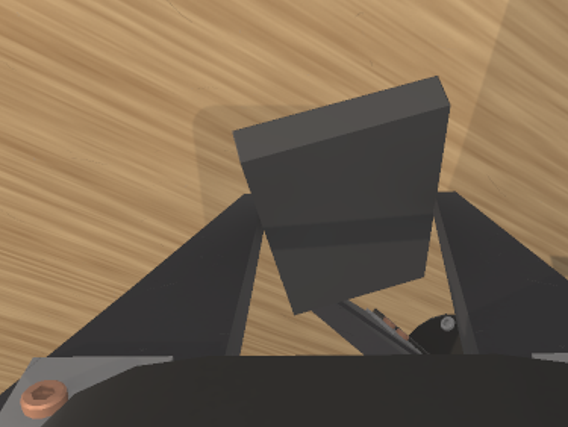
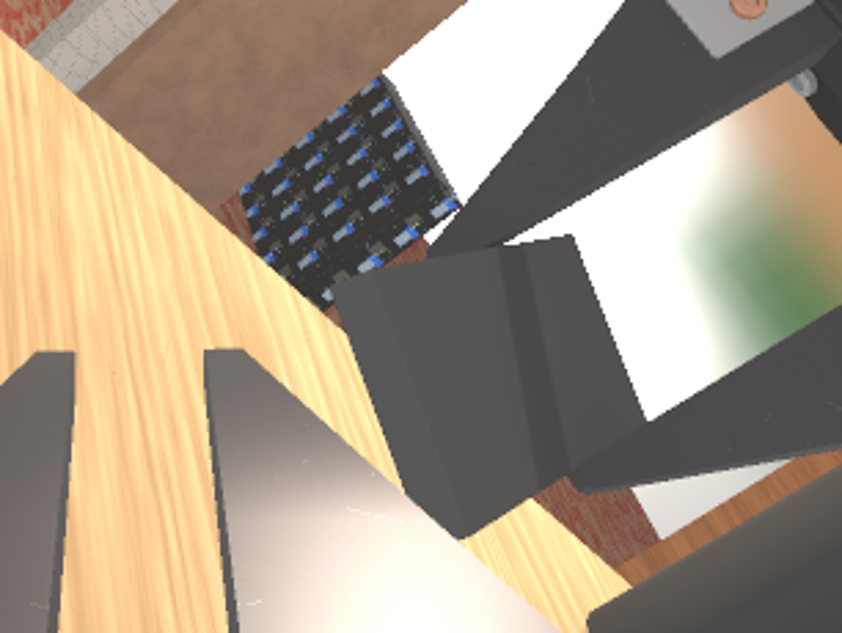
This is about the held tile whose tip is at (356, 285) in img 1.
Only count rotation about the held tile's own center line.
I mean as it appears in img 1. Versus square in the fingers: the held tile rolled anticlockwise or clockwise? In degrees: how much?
16 deg anticlockwise
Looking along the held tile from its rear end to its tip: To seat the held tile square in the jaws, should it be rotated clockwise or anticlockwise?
clockwise
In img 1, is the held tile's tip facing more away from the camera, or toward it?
away
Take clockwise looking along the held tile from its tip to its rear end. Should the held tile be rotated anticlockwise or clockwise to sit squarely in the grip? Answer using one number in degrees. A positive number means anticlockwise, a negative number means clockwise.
16
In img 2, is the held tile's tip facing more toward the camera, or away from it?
toward
